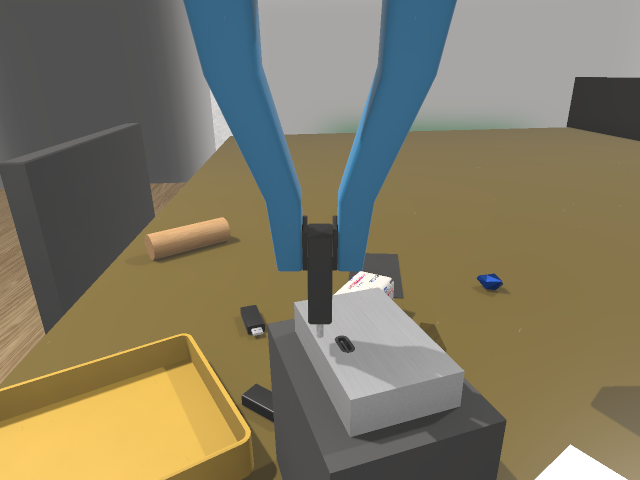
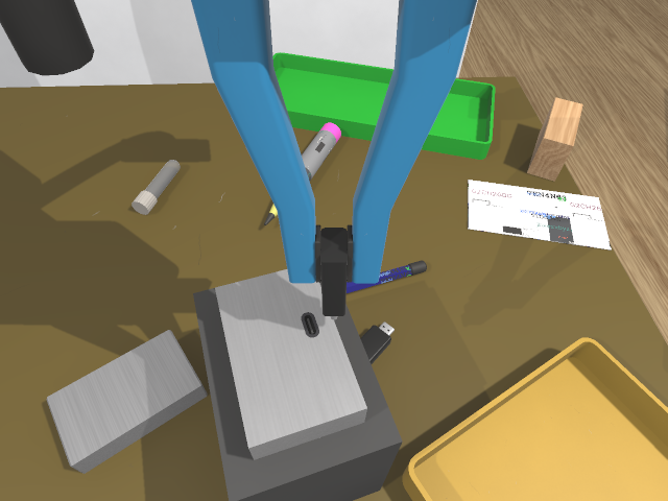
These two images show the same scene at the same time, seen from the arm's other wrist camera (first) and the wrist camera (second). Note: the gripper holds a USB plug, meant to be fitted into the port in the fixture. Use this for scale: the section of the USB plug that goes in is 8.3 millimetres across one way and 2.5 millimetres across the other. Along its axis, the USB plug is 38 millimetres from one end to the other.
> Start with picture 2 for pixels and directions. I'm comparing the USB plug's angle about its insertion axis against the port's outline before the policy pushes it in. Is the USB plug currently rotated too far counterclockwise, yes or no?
No.
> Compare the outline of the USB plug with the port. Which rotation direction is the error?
Clockwise
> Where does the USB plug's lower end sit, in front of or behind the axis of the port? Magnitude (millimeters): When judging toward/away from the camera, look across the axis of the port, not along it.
2 mm behind
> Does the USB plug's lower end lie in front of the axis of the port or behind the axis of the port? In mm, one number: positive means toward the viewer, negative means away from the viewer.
-2
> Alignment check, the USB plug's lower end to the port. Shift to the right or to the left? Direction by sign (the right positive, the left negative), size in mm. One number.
-9
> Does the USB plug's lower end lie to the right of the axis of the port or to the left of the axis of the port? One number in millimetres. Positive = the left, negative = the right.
-9
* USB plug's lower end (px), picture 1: [320, 331]
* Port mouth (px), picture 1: [344, 343]
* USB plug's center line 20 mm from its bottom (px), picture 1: [320, 281]
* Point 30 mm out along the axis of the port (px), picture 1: [345, 269]
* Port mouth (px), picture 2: [310, 324]
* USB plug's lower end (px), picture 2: [333, 310]
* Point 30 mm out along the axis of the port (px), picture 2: [307, 279]
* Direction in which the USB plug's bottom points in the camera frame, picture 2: [0.00, 0.63, 0.78]
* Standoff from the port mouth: 7 mm
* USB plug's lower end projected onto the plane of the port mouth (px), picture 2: [333, 319]
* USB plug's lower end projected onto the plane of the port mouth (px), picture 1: [320, 347]
